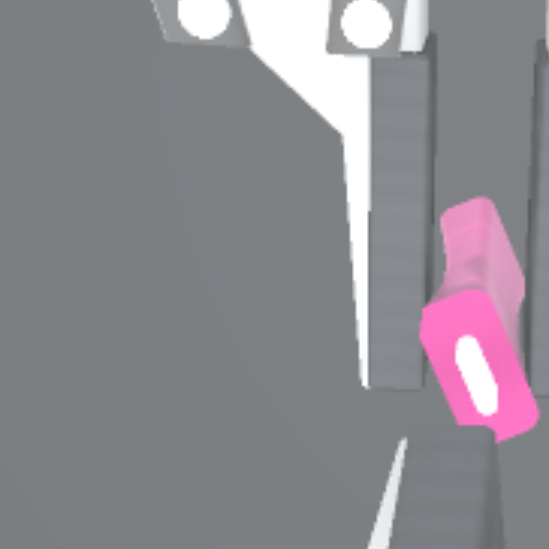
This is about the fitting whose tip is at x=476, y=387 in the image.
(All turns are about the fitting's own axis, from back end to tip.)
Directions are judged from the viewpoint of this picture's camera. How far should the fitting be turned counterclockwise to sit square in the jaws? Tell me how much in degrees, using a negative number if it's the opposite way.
-25
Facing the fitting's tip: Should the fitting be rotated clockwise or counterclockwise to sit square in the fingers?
clockwise
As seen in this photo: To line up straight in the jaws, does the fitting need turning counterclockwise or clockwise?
clockwise
